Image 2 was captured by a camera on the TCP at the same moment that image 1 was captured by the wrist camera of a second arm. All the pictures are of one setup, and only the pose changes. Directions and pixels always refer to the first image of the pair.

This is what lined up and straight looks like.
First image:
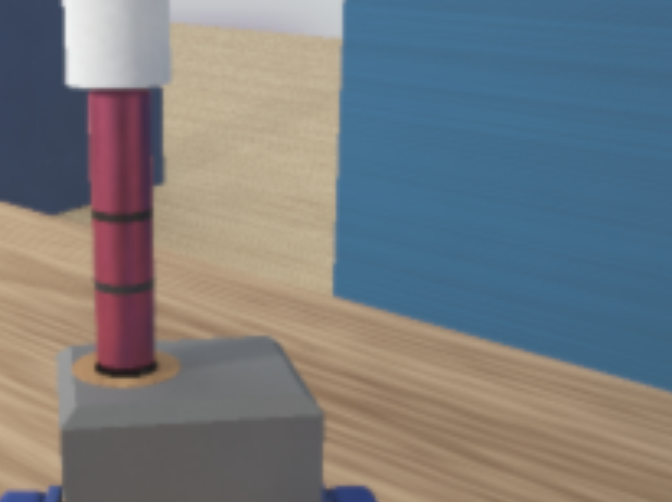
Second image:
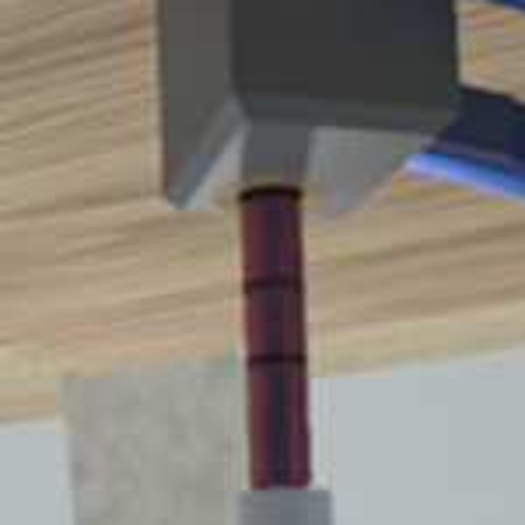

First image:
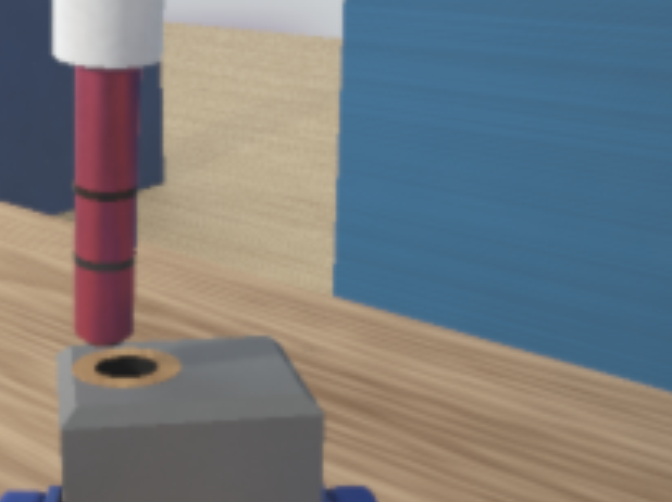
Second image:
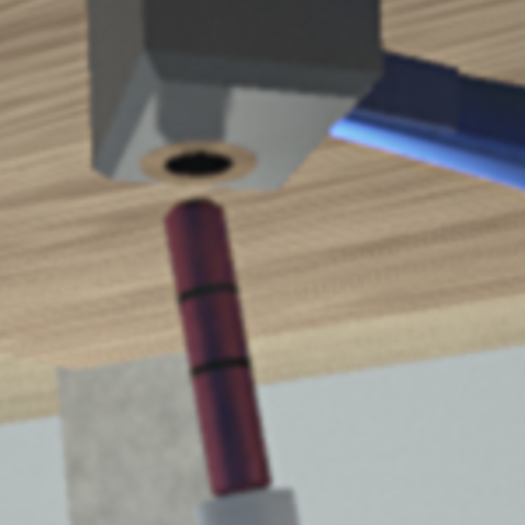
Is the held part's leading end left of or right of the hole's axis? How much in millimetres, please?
2.3 mm left

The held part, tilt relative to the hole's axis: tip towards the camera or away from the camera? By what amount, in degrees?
8° away

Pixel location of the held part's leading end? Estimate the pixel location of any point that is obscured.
(103, 337)

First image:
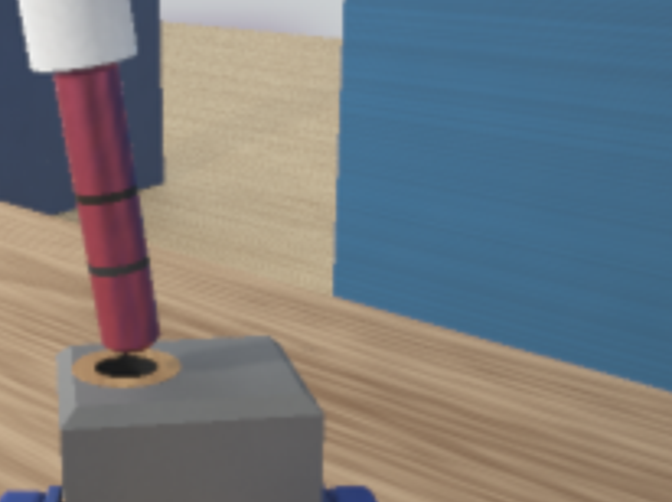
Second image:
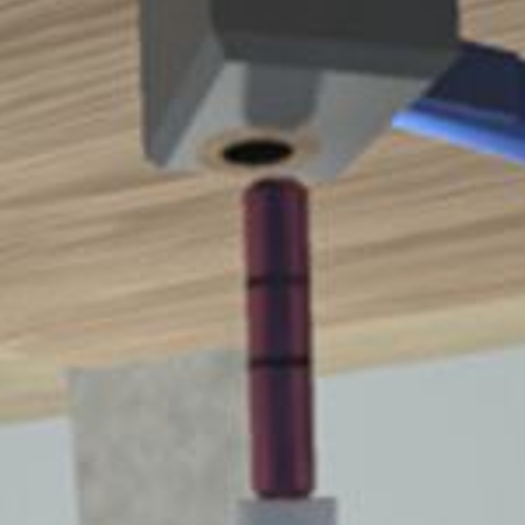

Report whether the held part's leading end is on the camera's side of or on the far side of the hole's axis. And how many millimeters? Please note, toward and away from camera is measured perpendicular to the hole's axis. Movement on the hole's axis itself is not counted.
1.4 mm to the camera's side

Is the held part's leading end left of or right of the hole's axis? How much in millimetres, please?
0.7 mm right

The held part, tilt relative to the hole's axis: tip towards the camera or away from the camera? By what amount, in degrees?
3° away

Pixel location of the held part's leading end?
(132, 345)
